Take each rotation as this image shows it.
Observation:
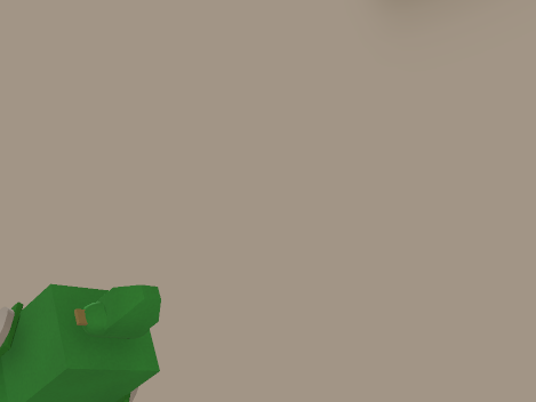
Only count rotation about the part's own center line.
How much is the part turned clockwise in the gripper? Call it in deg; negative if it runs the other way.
-24
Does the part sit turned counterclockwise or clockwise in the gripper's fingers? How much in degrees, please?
Counterclockwise, 24 deg
